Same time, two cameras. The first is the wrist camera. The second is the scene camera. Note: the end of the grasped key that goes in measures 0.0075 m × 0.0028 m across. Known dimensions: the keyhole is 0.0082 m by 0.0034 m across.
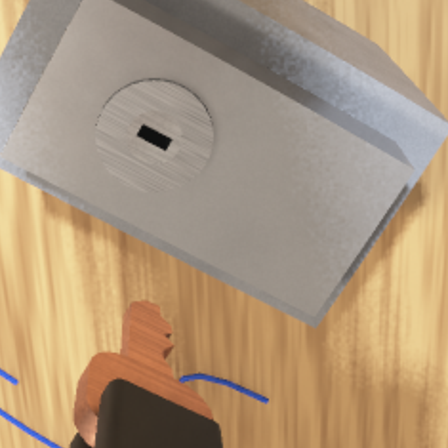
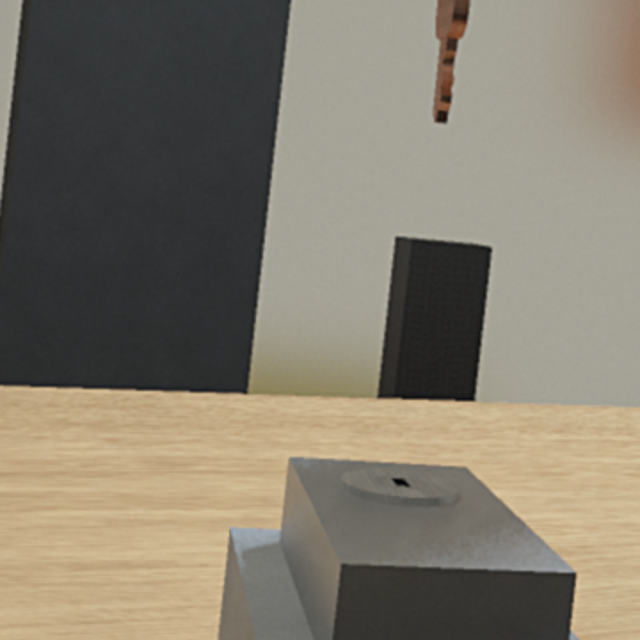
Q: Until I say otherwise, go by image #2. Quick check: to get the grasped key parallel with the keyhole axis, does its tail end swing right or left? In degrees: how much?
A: 0 degrees
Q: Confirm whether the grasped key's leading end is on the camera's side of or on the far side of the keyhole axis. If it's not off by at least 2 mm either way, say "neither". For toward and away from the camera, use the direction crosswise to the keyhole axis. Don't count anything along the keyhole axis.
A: neither
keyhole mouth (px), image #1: (154, 137)
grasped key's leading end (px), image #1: (148, 310)
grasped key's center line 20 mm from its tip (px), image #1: (146, 378)
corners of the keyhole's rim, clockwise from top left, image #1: (142, 123), (172, 139), (165, 151), (136, 135)
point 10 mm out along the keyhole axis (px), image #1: (153, 151)
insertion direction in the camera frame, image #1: [-0.01, -0.37, 0.93]
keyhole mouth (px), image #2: (400, 482)
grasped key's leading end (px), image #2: (440, 123)
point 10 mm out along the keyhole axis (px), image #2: (405, 441)
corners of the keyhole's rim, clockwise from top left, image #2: (390, 478), (404, 478), (411, 487), (396, 486)
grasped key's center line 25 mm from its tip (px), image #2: (451, 18)
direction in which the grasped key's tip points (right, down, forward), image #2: [-0.11, 0.99, 0.02]
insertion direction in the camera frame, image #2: [-0.11, 0.99, 0.01]
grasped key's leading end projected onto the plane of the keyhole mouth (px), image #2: (399, 482)
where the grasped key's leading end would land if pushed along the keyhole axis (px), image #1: (154, 138)
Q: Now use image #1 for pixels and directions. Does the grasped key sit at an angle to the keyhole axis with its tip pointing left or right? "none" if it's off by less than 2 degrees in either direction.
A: none
